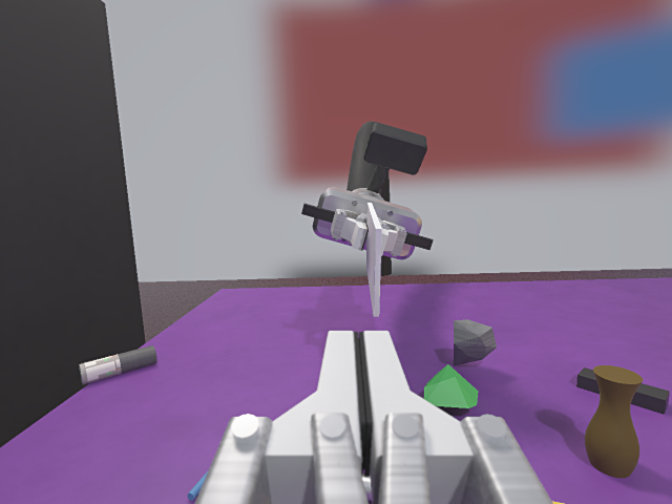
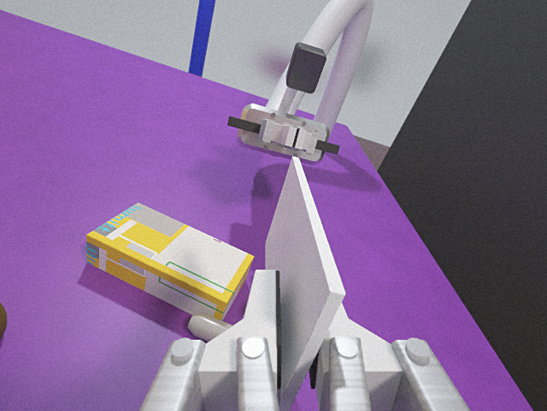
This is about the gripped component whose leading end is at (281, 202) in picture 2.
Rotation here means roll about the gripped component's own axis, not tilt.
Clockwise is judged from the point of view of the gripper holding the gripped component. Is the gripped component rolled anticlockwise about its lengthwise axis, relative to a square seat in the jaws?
No
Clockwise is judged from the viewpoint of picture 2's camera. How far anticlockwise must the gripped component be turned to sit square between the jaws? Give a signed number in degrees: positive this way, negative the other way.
+16
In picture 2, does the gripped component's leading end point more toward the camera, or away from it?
Away
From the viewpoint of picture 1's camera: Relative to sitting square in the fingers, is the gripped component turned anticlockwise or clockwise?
Anticlockwise
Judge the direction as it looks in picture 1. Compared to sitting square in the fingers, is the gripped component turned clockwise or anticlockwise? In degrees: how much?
16° anticlockwise
